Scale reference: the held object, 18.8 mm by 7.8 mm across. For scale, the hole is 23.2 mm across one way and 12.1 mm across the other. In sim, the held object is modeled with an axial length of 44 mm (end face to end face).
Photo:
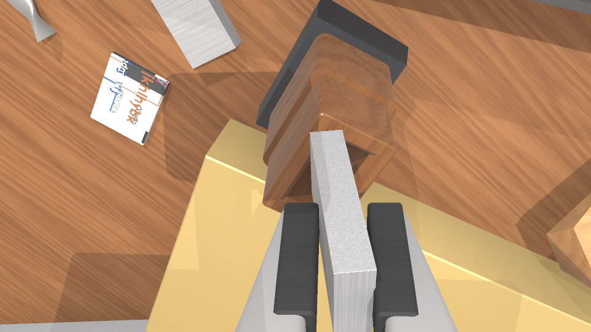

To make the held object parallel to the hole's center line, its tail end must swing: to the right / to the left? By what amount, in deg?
left, 7.5°
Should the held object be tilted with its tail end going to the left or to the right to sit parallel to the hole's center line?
left
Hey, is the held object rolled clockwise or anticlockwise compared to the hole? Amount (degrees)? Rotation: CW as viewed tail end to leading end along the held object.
anticlockwise, 30.4°
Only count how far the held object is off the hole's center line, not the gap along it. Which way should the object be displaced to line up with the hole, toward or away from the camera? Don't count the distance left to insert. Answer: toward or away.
away
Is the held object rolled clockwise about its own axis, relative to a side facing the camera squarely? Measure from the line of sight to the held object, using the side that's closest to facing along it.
yes
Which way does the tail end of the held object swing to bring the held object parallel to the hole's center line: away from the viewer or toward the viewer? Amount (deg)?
toward, 3.6°
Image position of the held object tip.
(326, 161)
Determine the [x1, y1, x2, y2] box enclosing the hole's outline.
[285, 136, 369, 217]
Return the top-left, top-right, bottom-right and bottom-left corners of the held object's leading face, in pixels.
(309, 132), (342, 129), (341, 188), (311, 191)
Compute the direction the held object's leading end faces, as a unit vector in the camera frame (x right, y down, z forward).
[-0.08, -0.62, 0.78]
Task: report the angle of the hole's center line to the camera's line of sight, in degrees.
36.3°
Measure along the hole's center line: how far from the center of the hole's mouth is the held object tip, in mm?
3.7 mm
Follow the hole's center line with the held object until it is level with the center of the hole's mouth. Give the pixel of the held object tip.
(326, 153)
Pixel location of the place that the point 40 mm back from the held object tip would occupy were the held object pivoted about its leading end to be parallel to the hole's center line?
(324, 279)
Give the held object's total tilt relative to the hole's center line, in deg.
8.3°
